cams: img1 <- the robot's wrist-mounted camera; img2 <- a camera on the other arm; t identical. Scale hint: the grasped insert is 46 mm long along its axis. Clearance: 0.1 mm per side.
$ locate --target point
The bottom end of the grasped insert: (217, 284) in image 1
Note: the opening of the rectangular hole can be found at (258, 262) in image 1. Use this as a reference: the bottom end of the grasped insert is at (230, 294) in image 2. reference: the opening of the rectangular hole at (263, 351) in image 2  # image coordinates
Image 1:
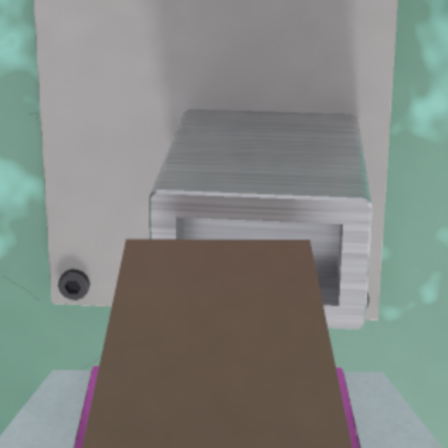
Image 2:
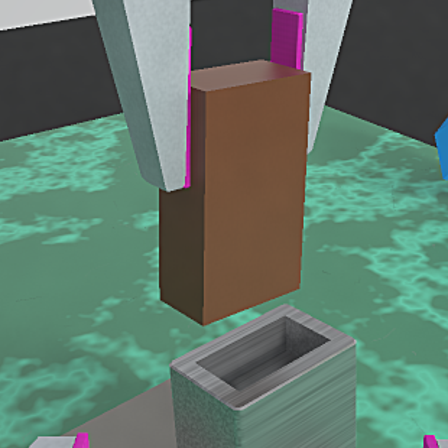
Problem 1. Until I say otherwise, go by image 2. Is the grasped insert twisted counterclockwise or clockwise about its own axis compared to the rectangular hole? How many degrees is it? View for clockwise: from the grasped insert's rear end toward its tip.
0°
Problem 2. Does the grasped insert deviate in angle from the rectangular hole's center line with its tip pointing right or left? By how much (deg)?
4° left
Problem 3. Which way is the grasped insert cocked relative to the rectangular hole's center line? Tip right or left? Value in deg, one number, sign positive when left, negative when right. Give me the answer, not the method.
4
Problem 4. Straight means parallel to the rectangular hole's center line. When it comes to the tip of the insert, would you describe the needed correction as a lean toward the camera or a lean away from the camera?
Away
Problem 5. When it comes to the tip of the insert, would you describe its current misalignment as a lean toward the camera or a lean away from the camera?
Toward
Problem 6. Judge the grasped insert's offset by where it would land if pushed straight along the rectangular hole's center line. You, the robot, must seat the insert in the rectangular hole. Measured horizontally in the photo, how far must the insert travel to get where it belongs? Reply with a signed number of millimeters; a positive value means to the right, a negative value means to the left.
+6.3 mm
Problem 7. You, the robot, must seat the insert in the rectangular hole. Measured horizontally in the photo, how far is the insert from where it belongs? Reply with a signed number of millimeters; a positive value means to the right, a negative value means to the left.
-6.3 mm
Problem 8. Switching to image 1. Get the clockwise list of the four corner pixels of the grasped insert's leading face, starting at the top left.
(125, 238), (310, 239), (306, 327), (128, 326)
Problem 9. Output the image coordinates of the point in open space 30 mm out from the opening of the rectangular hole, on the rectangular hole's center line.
(246, 370)
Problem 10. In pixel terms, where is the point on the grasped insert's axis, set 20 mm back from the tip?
(217, 364)
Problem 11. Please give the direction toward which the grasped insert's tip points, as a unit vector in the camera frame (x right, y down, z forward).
[0.01, -0.32, 0.95]
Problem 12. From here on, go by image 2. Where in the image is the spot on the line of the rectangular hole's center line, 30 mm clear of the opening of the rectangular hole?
(258, 223)
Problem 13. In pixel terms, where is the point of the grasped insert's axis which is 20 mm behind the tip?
(233, 203)
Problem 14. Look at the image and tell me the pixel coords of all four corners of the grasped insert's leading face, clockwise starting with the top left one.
(159, 299), (254, 266), (299, 288), (203, 326)
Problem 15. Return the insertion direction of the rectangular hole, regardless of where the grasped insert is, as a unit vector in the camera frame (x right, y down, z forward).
[0.04, 0.92, 0.39]
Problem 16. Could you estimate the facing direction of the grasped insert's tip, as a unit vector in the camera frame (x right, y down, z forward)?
[-0.03, 0.94, 0.34]
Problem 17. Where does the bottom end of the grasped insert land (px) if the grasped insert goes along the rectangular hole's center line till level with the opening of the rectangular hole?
(234, 353)
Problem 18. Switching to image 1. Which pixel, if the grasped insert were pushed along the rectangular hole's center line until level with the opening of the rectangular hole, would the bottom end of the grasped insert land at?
(226, 239)
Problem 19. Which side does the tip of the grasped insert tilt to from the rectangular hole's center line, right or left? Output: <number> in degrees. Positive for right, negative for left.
-5
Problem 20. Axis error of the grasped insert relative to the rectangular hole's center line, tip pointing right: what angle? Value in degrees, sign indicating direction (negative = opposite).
-5
